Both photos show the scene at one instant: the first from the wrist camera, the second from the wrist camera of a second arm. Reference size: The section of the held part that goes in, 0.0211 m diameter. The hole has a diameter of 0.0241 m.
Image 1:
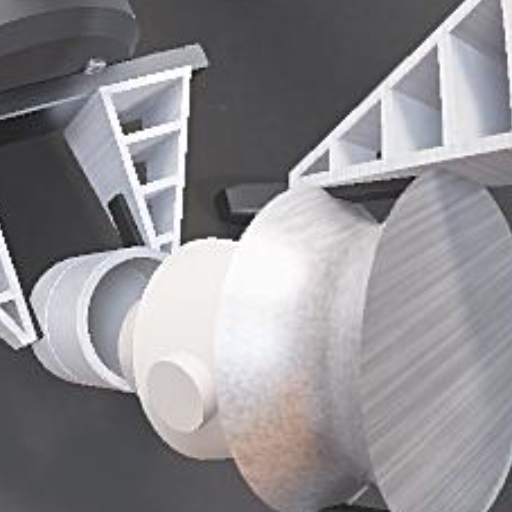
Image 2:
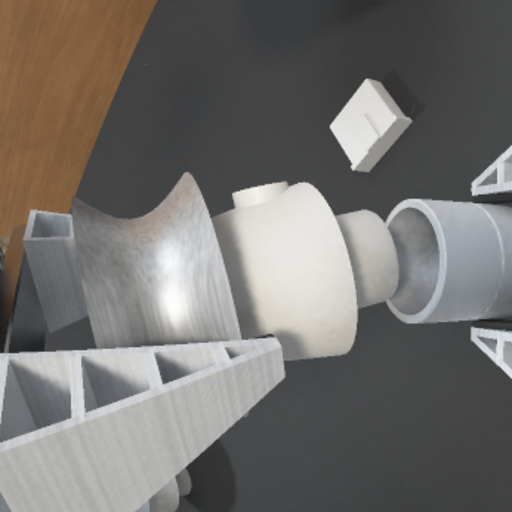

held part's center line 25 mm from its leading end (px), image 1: (262, 350)
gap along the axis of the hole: 5.3 mm
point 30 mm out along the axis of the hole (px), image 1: (232, 319)
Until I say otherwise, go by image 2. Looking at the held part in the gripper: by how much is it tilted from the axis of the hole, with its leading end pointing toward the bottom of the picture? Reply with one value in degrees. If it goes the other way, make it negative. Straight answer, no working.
-13
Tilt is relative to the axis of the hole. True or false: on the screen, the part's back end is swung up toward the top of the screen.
False
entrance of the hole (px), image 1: (144, 319)
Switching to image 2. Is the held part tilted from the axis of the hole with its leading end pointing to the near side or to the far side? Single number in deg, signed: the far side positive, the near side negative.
-4
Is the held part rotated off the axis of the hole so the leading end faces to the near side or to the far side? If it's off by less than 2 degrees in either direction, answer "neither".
near side
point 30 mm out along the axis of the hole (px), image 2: (281, 260)
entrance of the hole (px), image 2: (408, 261)
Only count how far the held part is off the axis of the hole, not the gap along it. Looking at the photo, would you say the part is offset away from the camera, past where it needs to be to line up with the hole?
Yes
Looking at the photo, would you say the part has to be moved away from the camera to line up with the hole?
No
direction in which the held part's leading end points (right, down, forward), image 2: [0.92, -0.22, 0.32]
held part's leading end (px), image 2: (376, 254)
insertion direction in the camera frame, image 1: [-0.37, -0.02, 0.93]
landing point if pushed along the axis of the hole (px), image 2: (396, 255)
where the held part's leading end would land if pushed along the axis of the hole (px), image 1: (146, 346)
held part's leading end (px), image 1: (159, 347)
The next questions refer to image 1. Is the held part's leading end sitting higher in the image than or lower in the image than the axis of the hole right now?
lower
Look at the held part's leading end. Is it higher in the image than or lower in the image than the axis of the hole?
lower
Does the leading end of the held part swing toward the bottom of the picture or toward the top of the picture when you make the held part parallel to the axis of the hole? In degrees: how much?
up, 1 degree
